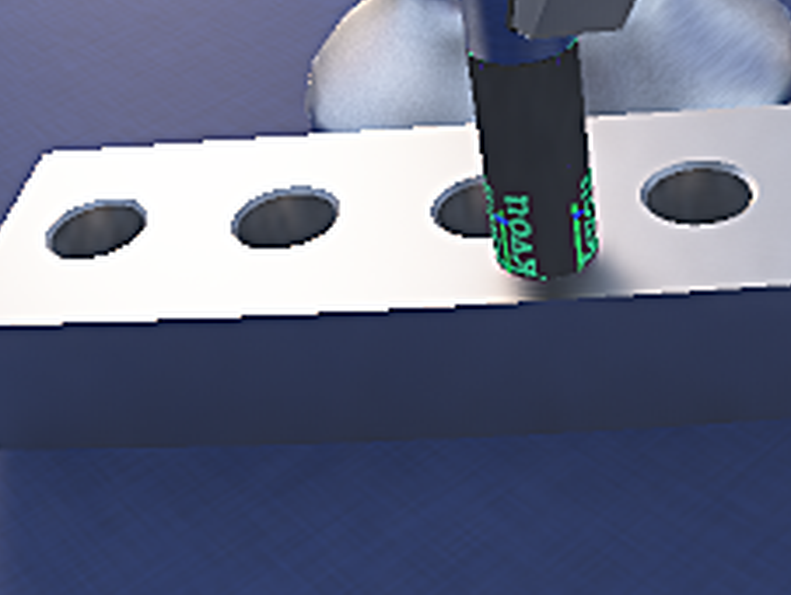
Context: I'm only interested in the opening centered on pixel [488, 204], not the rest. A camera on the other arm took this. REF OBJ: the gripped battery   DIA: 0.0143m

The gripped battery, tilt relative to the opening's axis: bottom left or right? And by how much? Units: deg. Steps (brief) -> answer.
Bottom at [546, 250]
30 mm back along its center line: [523, 58]
If it were straight, that would be at [523, 58]
The difference has a component of 0.0 px left
At about 7.84 px/mm, that's 0.0 / 7.84 = 0.0 mm
Its tail end leans asin(0.0 / 30) = 0° that way
So: 0 degrees
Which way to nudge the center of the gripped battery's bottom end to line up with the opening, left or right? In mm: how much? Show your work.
Bottom at [546, 250], opening at [488, 204]
Gap along the axis ≈ 0.1 mm
Pushed straight in, it lands at [547, 251]
Its miss has a component of 51.5 px right
Scale that way ≈ 7.04 px/mm
Offset = 51.5 / 7.04 = 7.3 mm
So: 7.3 mm left
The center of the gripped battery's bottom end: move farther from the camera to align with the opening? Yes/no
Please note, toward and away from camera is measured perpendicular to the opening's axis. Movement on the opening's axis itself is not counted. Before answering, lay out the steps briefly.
Bottom at [546, 250], opening at [488, 204]
Gap along the axis ≈ 0.1 mm
Pushed straight in, it lands at [547, 251]
Its miss has a component of 54.2 px closer to the camera
Scale that way ≈ 3.93 px/mm
Offset = 54.2 / 3.93 = 13.8 mm
So: yes
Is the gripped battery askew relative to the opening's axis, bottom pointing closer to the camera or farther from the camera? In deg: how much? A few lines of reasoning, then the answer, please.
Bottom at [546, 250]
30 mm back along its center line: [523, 58]
If it were straight, that would be at [523, 58]
The difference has a component of 0.0 px farther from the camera
At about 3.6 px/mm, that's 0.0 / 3.6 = 0.0 mm
Its tail end leans asin(0.0 / 30) = 0° that way
So: 0 degrees
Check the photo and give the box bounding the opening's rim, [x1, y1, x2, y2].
[436, 176, 540, 235]
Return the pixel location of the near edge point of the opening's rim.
[491, 234]
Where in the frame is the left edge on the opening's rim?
[436, 211]
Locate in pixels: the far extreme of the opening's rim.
[485, 177]
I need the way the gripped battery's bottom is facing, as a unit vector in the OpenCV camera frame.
[0.05, 0.86, 0.51]
